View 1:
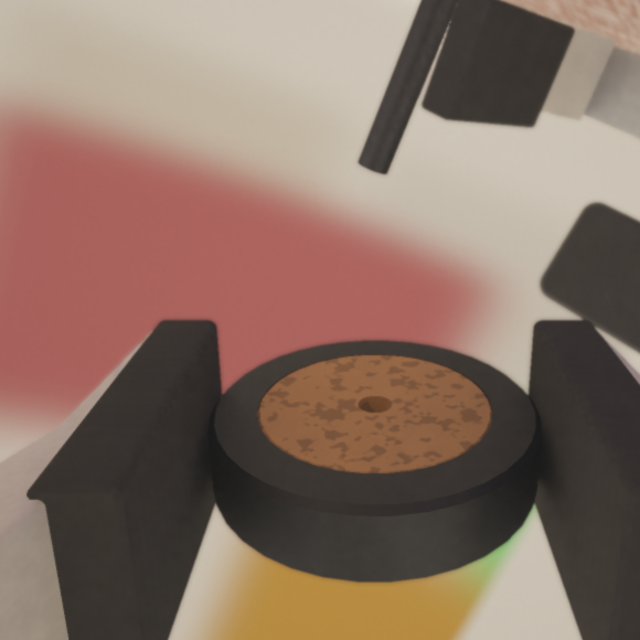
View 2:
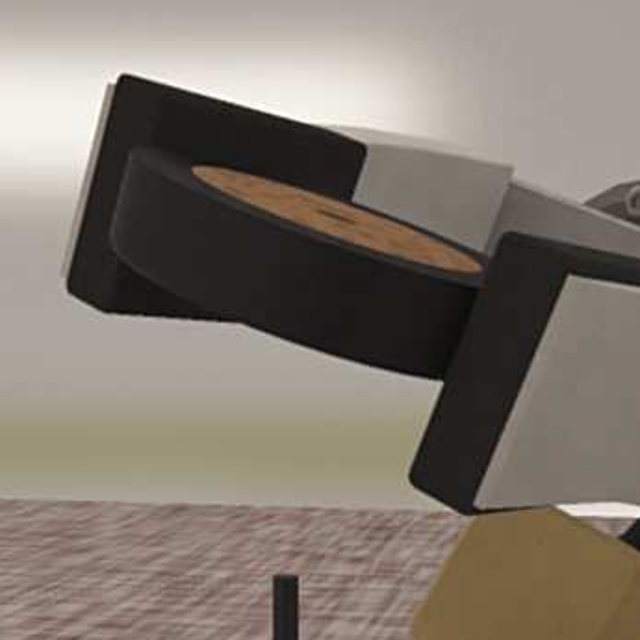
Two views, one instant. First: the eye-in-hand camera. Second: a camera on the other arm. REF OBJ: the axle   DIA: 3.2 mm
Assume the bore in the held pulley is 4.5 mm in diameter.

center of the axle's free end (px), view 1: (372,168)
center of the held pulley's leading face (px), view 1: (375,404)
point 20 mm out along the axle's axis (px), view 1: (303,339)
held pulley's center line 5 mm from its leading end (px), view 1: (375,437)
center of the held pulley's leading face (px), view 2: (308,305)
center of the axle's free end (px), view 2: (285,576)
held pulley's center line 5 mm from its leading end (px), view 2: (324,258)
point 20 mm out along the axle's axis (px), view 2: (285,410)
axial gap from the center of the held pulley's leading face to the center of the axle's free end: 31.5 mm
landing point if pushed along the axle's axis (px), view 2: (307,605)
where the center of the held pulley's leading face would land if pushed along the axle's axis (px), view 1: (475,185)
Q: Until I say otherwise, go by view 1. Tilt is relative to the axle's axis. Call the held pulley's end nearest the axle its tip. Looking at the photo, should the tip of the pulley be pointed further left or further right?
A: It should be pointed further right.
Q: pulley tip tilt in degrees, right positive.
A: -22
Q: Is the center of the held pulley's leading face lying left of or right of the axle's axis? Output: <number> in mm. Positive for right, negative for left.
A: 10.8
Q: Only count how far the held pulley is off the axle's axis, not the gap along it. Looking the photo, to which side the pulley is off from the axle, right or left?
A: Right
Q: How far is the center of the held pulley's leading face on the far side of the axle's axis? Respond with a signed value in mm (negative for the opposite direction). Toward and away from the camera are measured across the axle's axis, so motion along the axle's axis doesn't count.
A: 13.9
